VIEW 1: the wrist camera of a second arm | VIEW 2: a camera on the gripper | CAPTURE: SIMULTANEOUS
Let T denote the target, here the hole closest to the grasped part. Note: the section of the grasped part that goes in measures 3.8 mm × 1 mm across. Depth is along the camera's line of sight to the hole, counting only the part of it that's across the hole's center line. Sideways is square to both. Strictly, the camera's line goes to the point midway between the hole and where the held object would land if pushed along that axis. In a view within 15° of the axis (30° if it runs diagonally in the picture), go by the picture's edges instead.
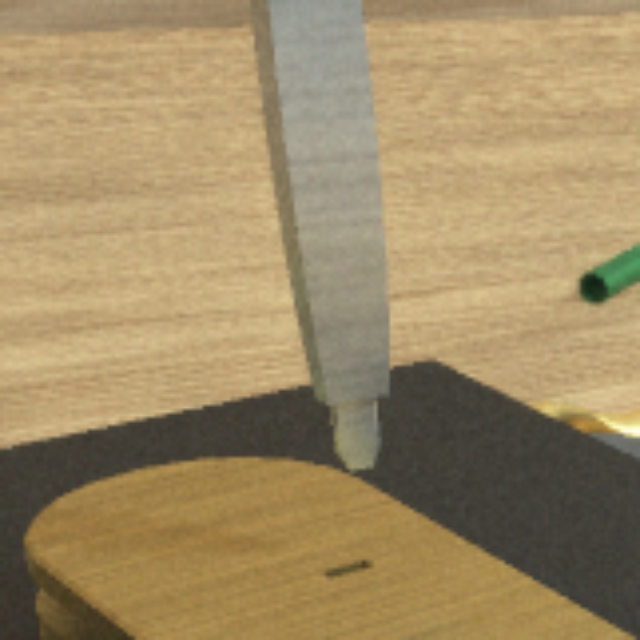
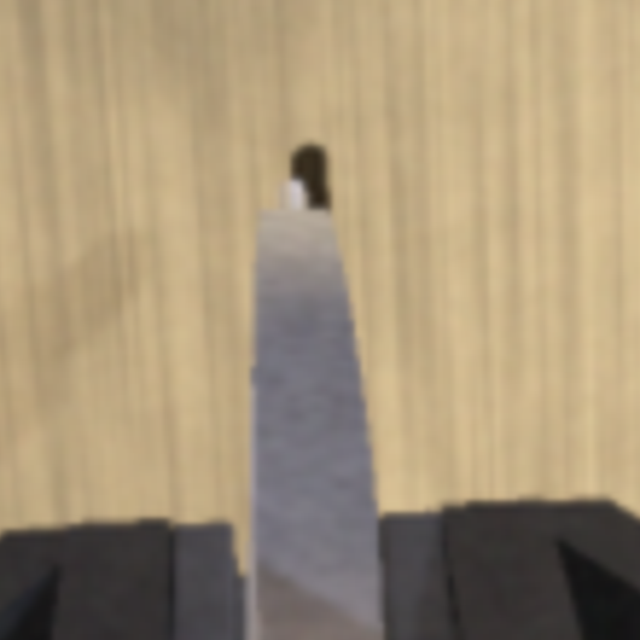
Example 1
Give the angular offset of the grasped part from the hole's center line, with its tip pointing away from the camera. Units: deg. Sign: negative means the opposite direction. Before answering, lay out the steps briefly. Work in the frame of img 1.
If it were straight, the grasped part would be seen about 69° from end-on
It's seen about 71° from end-on
Its rear end leans 71 - 69 = 2° away from the camera, so its tip points toward the camera
Final answer: -2

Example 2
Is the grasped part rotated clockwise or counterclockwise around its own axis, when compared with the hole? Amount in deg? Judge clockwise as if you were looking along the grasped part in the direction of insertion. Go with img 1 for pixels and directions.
clockwise, 4 degrees

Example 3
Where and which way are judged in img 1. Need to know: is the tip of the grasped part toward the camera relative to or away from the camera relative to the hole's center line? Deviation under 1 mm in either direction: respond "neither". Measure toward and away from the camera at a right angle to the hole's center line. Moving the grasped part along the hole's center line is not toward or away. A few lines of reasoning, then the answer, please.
Img 1: tip at [361, 467], hole at [348, 569]
Img 2: tip at [289, 208], hole at [311, 191]
Let g be the gap along the axis, d the offset away from img 1's camera, and s the offset to the right in img 1
s ≈ 1.9 mm
In img 1 it looks 8.5 mm out along the axis: 0.91 g + 0.41 d = 8.5
In img 2 it looks -1.0 mm across the axis (right is positive): -0.82 d + 0.57 s = -1.0
Solving: g = 8.2 mm, d = 2.5 mm
Final answer: away
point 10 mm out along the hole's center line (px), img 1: [336, 459]
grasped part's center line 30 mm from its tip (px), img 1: [318, 107]
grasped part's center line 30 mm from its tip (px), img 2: [311, 590]
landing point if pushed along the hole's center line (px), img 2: [274, 132]
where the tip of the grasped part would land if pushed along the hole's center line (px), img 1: [370, 555]
